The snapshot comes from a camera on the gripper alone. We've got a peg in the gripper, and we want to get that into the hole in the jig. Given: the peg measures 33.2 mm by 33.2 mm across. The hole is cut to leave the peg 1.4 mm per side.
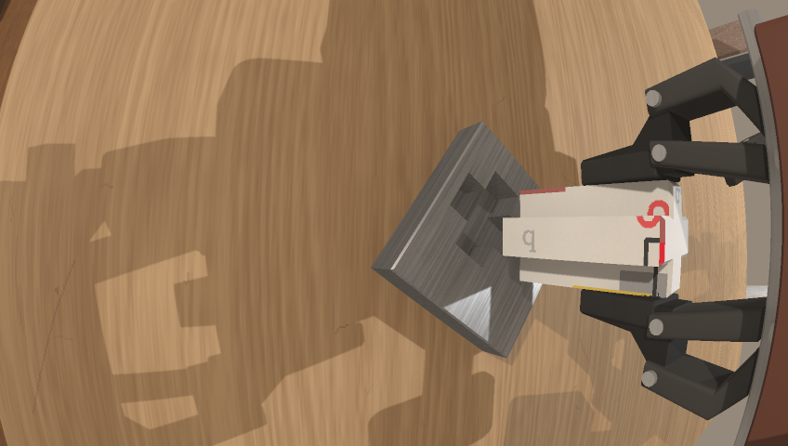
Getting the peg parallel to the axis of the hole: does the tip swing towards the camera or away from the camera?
Away
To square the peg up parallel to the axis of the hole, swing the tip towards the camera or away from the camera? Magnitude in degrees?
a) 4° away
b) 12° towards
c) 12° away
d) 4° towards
a
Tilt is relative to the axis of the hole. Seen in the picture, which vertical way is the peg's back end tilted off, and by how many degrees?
Down, 4°
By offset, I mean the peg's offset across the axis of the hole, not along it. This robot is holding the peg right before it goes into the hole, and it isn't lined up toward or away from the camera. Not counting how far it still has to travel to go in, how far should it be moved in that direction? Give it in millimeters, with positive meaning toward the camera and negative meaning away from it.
+9.1 mm
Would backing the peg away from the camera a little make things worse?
Yes
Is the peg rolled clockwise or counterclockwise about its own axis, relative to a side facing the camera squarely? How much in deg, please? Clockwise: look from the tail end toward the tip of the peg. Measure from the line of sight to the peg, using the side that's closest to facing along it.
3° counterclockwise
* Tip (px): (528, 235)
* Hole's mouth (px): (489, 218)
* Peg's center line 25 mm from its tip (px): (585, 236)
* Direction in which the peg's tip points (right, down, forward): [-0.54, 0.00, 0.84]
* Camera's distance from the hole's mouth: 14.7 cm
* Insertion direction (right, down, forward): [-0.47, 0.07, 0.88]
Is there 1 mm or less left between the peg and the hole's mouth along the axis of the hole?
No
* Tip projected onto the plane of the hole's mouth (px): (507, 236)
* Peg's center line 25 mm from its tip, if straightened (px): (582, 231)
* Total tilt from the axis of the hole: 6°
